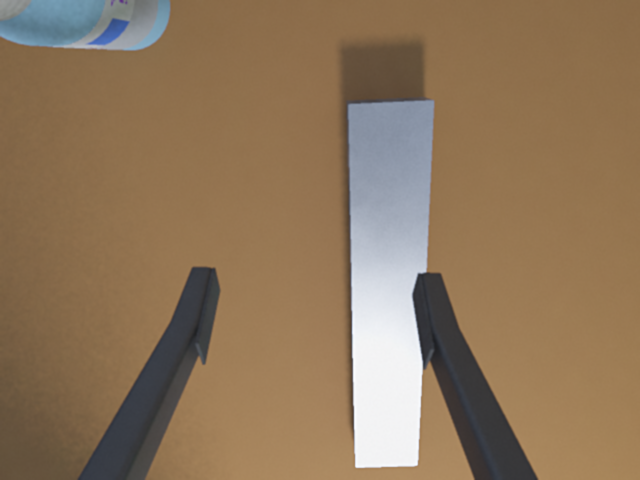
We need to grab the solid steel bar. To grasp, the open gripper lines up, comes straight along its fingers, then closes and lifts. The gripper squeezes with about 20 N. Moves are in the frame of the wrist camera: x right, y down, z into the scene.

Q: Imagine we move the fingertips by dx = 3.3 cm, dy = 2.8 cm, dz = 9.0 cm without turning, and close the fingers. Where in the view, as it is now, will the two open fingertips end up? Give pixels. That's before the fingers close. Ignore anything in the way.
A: [321, 317] and [442, 320]

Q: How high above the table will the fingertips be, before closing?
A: 1.1 cm

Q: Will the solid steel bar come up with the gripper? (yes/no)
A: yes

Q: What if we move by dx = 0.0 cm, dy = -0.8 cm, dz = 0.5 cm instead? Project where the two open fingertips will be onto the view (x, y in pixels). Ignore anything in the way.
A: [221, 253] and [410, 258]

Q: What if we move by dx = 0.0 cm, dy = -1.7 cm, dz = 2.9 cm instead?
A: [235, 227] and [398, 231]
